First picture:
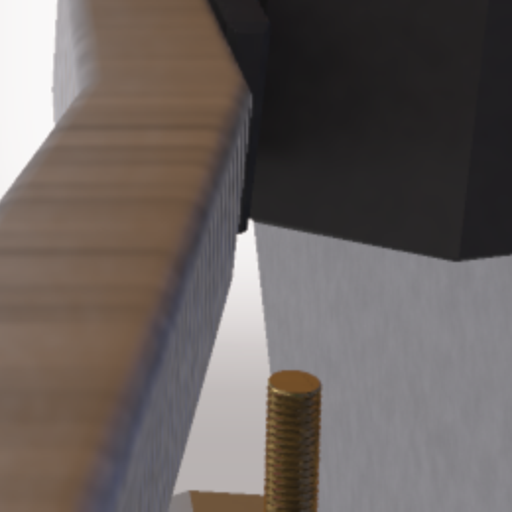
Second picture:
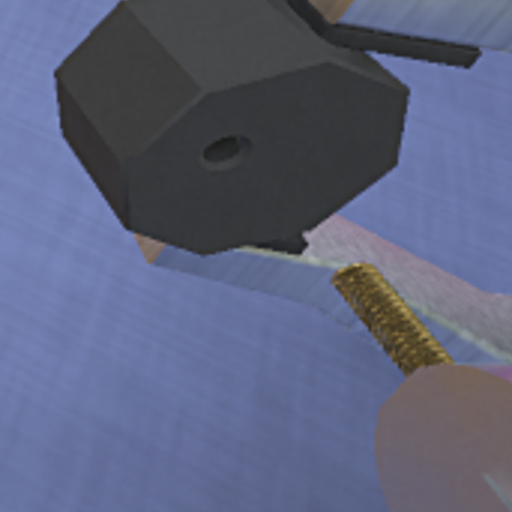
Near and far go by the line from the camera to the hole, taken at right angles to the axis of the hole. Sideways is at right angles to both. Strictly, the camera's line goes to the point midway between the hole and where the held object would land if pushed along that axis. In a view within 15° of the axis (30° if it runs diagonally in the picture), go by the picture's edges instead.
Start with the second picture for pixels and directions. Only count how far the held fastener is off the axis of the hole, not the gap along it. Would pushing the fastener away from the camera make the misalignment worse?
No
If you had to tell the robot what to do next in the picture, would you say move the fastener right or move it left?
I'd say move it left.
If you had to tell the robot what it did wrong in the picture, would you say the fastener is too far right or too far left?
I'd say it's too far right.
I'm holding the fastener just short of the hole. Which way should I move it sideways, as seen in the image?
Left.
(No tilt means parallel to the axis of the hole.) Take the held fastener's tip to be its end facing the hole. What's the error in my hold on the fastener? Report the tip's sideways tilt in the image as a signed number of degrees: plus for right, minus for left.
2°
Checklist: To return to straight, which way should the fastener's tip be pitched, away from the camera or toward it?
The tip should be pitched 2° away from the camera.
